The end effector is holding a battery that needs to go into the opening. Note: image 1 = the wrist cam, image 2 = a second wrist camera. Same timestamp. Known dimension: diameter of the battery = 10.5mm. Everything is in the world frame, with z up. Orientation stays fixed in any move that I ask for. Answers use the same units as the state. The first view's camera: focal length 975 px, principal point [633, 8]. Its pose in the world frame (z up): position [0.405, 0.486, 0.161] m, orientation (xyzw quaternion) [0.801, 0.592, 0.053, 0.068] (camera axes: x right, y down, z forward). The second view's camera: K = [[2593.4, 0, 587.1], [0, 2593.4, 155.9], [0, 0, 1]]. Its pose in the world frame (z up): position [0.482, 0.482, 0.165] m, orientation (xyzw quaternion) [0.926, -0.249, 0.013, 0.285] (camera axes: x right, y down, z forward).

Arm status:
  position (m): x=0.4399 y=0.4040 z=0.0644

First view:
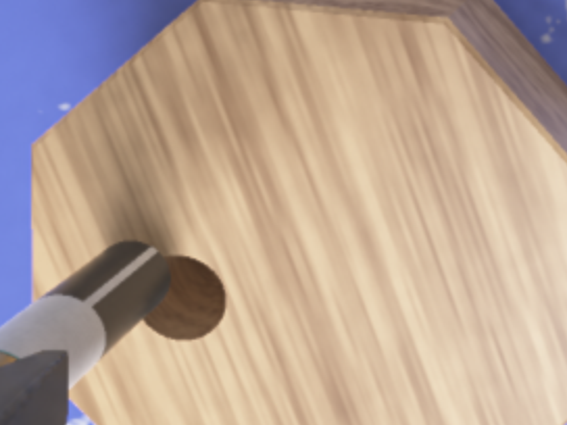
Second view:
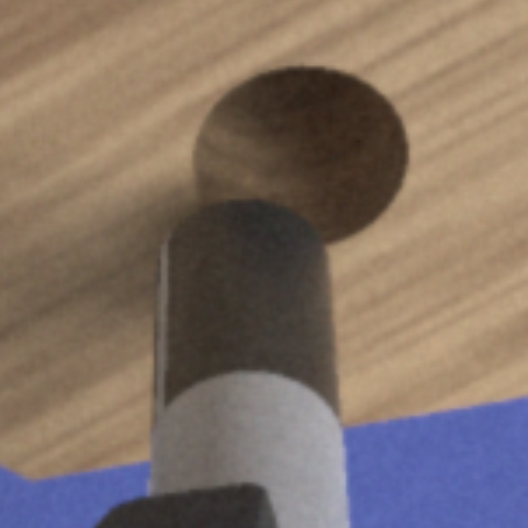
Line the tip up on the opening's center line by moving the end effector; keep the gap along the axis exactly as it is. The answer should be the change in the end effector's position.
x=0.0061 y=0.0030 z=0.0000
